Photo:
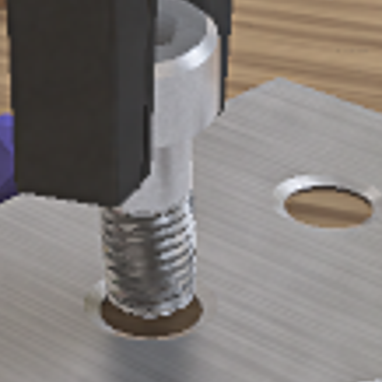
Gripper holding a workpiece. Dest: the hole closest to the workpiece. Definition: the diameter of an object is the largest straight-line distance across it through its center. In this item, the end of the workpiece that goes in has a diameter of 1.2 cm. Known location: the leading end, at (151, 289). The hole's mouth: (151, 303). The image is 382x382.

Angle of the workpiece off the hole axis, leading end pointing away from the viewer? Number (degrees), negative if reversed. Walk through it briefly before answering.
Leading end at (151, 289)
10 mm back along its center line: (147, 228)
If it were straight, that would be at (151, 221)
The difference has a component of 6.1 px toward the viewer
At about 3.83 px/mm, that's 6.1 / 3.83 = 1.6 mm
Its top leans asin(1.6 / 10) = 9° that way, so its leading end points away from the viewer
So: 9

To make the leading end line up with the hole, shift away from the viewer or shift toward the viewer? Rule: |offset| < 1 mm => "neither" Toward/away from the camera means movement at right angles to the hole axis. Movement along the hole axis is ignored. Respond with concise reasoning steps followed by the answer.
Leading end at (151, 289), hole at (151, 303)
Gap along the axis ≈ 2.1 mm
Pushed straight in, it lands at (151, 302)
Its miss has a component of 0.7 px away from the viewer
Scale that way ≈ 4.03 px/mm
Offset = 0.7 / 4.03 = 0.2 mm
So: neither

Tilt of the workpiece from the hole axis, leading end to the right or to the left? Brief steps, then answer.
Leading end at (151, 289)
10 mm back along its center line: (147, 228)
If it were straight, that would be at (151, 221)
The difference has a component of 3.6 px to the left
At about 7.99 px/mm, that's 3.6 / 7.99 = 0.5 mm
Its top leans asin(0.5 / 10) = 3° that way, so its leading end points to the right
So: Right

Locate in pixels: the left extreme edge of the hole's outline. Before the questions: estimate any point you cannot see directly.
(99, 303)

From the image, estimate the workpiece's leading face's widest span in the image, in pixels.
88

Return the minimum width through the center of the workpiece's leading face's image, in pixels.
57

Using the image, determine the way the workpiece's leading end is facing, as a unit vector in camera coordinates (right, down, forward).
[-0.03, 0.73, 0.68]

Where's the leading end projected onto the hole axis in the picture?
(151, 289)

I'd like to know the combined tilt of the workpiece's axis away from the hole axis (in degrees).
10
